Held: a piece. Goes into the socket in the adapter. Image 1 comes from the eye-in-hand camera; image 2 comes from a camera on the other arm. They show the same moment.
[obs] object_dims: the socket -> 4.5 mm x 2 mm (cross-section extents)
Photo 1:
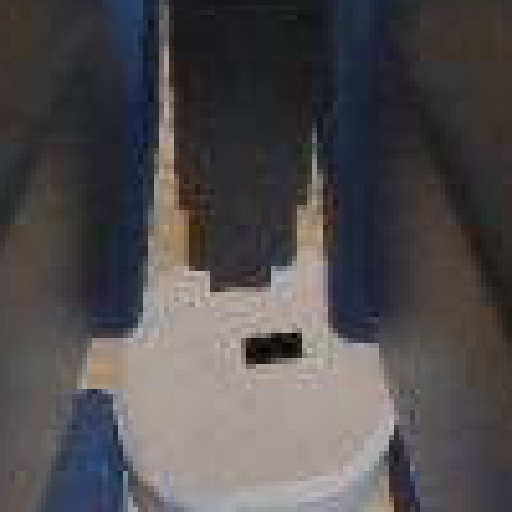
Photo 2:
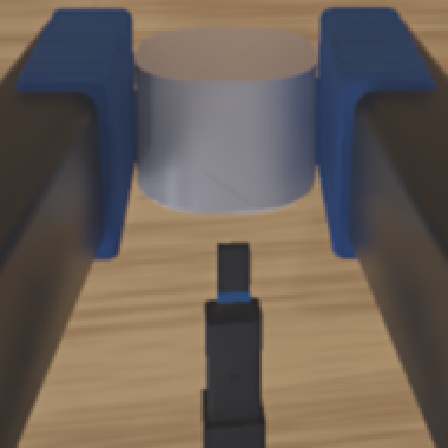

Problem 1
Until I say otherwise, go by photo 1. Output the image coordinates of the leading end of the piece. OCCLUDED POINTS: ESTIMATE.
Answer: [239, 277]

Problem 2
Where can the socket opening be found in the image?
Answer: [273, 348]

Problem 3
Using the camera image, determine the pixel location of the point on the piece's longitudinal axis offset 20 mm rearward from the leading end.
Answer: [241, 170]

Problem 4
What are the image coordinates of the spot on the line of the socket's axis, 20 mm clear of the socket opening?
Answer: [279, 256]

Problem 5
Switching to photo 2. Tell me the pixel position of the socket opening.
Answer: [214, 173]

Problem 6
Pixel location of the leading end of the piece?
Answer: [233, 246]

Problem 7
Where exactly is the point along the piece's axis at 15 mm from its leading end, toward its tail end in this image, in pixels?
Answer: [233, 352]

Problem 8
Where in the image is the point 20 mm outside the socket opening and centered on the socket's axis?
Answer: [214, 321]

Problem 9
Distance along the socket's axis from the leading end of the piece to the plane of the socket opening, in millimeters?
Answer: 10.9 mm

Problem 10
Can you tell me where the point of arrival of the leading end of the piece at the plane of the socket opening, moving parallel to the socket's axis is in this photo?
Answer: [233, 165]

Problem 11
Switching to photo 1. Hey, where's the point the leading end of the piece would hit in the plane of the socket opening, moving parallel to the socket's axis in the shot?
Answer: [238, 326]

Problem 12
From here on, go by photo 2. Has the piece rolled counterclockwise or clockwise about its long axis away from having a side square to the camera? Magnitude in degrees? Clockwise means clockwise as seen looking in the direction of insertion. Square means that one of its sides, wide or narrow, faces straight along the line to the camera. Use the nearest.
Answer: Can't tell exactly from this view: probably between 20° clockwise and 12° counterclockwise. A closer look or another angle would help.

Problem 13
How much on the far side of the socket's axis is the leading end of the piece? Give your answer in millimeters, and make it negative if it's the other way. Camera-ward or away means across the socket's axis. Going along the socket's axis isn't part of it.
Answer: +1.8

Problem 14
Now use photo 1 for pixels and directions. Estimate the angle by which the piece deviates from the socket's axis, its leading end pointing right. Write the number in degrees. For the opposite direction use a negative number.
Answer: 0
